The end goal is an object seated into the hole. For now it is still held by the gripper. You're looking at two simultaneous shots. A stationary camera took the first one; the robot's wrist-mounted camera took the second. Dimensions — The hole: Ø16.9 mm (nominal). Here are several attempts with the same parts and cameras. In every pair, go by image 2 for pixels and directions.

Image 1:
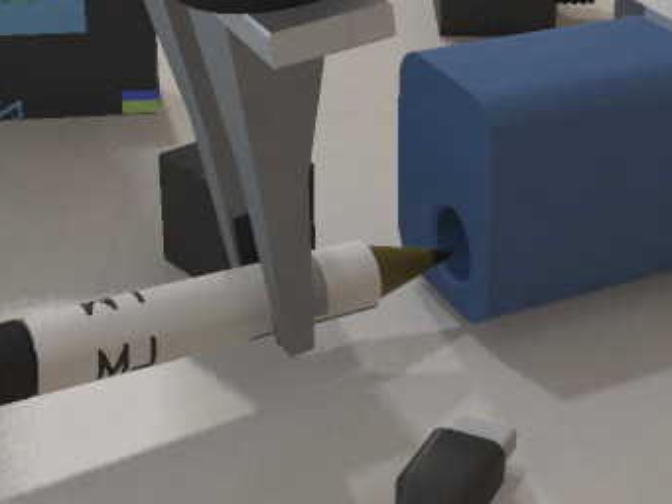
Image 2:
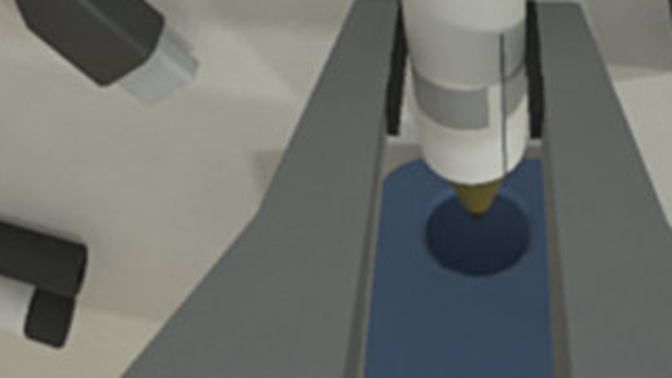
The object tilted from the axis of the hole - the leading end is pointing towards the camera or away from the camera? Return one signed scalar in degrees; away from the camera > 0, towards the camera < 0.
1.8
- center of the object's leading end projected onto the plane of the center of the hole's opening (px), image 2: (477, 218)

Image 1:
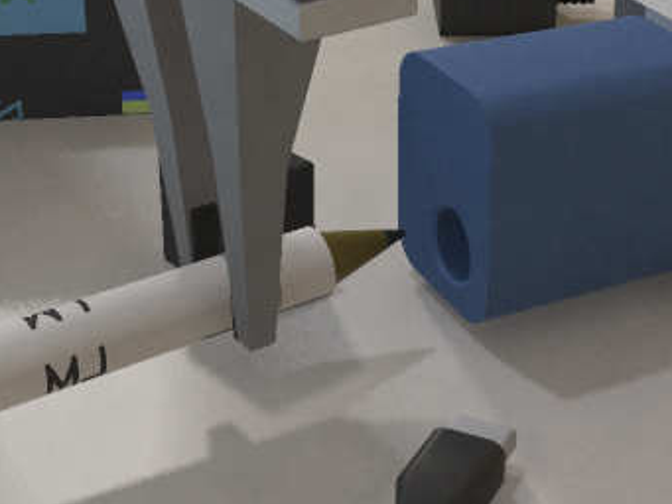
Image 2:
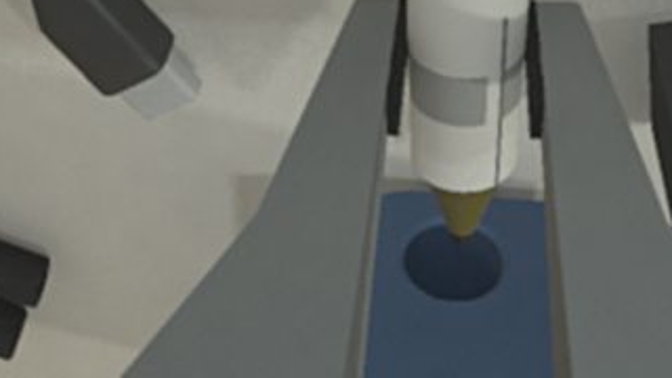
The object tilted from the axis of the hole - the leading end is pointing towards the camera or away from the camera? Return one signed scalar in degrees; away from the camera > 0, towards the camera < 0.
-1.1
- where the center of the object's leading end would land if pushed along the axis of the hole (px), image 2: (452, 286)

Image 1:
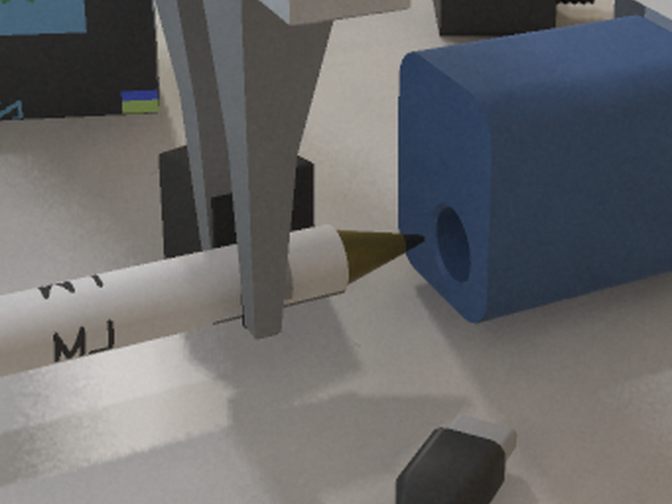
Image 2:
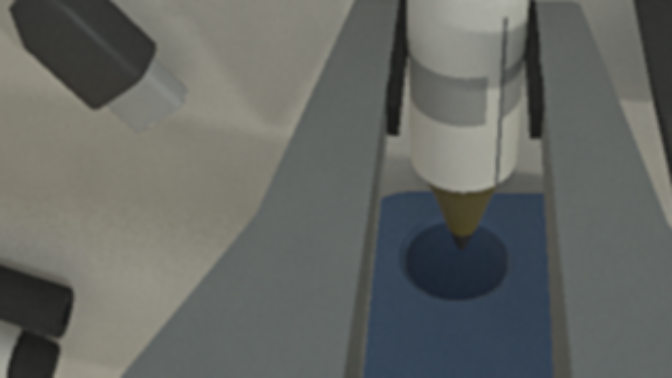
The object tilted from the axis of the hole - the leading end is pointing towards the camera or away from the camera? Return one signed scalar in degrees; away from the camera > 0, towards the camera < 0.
0.0
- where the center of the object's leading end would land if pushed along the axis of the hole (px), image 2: (461, 269)
